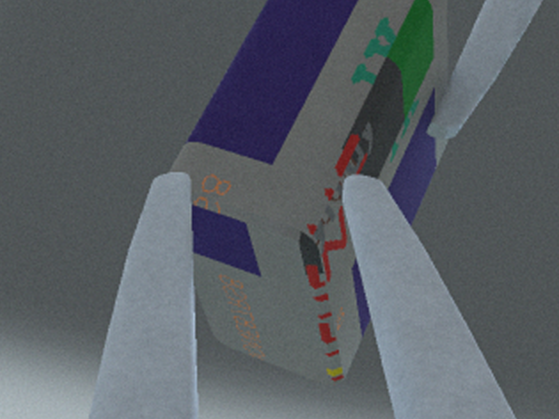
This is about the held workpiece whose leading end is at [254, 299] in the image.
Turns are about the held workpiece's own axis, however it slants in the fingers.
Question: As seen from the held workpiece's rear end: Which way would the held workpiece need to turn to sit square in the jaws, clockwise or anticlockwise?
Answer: anticlockwise
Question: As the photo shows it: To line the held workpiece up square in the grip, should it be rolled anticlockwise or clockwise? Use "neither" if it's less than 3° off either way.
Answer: clockwise
